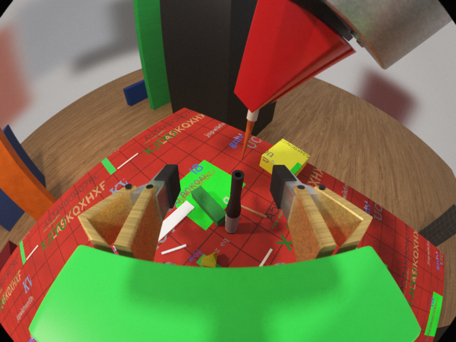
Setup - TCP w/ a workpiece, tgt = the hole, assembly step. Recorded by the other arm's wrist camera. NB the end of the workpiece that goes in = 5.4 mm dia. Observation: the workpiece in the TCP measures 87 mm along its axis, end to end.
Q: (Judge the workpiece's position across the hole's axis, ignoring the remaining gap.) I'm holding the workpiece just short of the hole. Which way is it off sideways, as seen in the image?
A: Right.
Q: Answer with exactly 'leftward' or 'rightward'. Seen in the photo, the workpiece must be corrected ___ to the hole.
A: leftward
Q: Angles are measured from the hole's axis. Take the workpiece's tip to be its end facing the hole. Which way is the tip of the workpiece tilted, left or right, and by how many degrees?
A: Left, 5 degrees
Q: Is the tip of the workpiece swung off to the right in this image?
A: No.
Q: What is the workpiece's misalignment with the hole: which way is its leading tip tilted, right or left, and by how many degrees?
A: Left, 5 degrees
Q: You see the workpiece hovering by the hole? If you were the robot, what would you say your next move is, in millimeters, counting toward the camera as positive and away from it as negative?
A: -2.8 mm
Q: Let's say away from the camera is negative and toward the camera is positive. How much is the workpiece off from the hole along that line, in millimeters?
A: +2.8 mm
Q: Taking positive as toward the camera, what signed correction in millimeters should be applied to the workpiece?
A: -2.8 mm
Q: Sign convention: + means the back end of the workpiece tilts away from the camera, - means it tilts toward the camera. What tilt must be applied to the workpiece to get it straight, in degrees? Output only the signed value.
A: -6
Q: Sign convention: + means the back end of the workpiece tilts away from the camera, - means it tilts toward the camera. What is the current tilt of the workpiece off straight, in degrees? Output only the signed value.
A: +6
